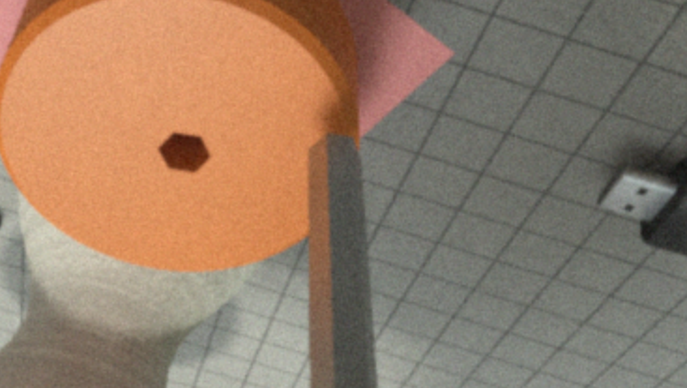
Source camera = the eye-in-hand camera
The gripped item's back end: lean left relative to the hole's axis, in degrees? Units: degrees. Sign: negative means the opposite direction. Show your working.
Leading end at [334, 152]
30 mm back along its center line: [342, 355]
If it were straight, that would be at [336, 367]
The difference has a component of 4.3 px right
At about 11.68 px/mm, that's 4.3 / 11.68 = 0.4 mm
Its back end leans asin(0.4 / 30) = 1° that way, so its leading end points left
Answer: -1
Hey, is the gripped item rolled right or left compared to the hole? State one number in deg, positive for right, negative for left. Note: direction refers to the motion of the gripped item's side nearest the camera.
1
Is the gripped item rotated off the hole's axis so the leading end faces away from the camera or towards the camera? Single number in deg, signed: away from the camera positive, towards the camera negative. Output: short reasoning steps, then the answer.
If it were straight, the gripped item would be seen about 38° from end-on
It's seen about 35° from end-on
Its back end leans 38 - 35 = 3° towards the camera, so its leading end points away from the camera
Answer: 3
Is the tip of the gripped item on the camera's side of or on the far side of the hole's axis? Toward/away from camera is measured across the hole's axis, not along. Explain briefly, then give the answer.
Leading end at [334, 152], hole at [184, 152]
Gap along the axis ≈ 3.3 mm
Pushed straight in, it lands at [334, 133]
Its miss has a component of 31.1 px towards the camera
Scale that way ≈ 7.21 px/mm
Offset = 31.1 / 7.21 = 4.3 mm
Answer: camera's side
